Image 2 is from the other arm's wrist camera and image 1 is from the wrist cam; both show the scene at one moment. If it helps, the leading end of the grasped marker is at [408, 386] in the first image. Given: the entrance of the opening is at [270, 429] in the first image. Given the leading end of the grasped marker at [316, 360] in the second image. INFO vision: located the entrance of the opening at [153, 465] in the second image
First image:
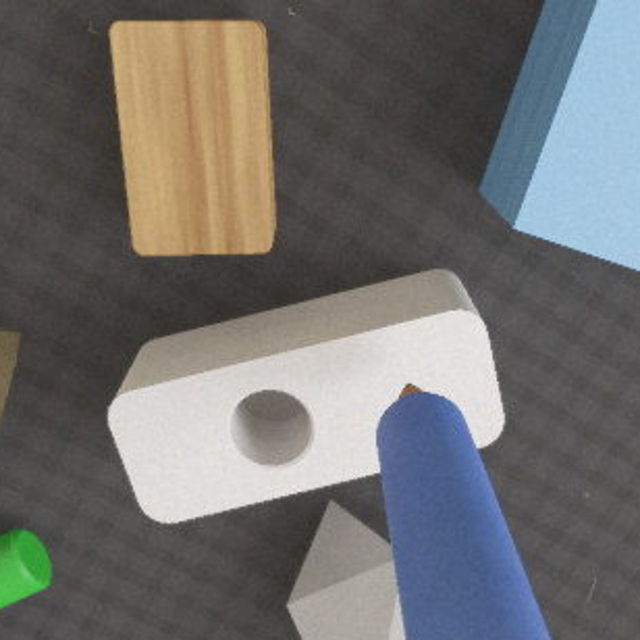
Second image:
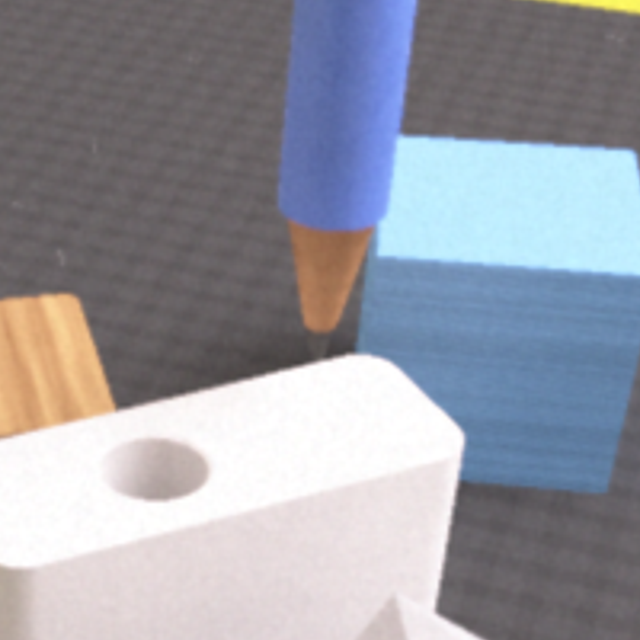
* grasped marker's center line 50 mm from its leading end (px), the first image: [439, 504]
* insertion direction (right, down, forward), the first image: [-0.07, -0.42, 0.90]
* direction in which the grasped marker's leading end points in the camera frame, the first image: [-0.07, -0.42, 0.91]
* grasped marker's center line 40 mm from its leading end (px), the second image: [344, 97]
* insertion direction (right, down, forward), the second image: [0.02, 0.78, 0.63]
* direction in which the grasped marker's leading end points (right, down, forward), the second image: [0.02, 0.78, 0.62]
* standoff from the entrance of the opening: 7.9 mm
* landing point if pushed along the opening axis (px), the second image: [311, 406]
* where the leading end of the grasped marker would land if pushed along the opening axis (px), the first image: [405, 373]
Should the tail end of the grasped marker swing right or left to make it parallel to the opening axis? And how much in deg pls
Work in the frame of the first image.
0 degrees
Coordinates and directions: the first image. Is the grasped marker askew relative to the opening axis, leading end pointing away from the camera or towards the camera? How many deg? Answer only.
0 degrees
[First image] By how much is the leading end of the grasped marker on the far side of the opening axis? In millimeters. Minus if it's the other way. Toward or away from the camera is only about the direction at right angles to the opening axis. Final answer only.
-9.8
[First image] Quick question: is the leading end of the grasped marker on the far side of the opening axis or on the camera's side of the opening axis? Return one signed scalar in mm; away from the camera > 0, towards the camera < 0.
-9.8
